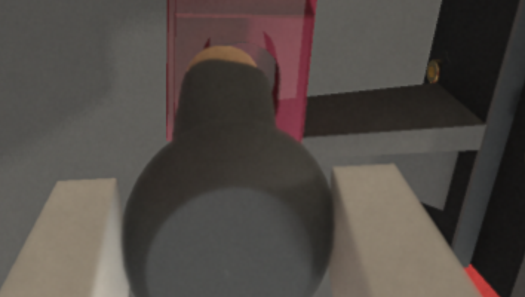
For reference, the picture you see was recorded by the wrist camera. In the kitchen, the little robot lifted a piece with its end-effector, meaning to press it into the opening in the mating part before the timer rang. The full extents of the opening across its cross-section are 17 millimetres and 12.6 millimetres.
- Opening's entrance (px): [240, 92]
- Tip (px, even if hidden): [219, 90]
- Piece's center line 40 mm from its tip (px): [226, 233]
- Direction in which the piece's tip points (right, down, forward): [0.02, -0.60, 0.80]
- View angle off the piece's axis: 26°
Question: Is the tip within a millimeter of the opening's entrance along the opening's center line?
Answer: Yes
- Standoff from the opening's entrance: 0.2 mm
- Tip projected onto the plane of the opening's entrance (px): [218, 89]
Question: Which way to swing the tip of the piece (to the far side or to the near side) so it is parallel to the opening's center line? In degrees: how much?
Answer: Far side, 1°
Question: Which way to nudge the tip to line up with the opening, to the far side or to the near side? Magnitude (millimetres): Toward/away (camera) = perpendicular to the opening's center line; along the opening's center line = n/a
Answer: Far side, 0.8 mm
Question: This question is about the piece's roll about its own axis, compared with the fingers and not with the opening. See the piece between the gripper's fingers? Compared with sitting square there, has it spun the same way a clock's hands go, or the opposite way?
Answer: It has spun the same way as a clock's hands, by 14°.
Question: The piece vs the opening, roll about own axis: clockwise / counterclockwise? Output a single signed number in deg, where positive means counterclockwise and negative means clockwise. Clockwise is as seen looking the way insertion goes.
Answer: -9
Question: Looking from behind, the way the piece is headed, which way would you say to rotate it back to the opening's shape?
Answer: Counterclockwise.
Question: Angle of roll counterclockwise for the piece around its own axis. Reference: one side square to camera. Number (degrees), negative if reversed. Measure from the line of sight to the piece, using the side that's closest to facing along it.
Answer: -14
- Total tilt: 1°
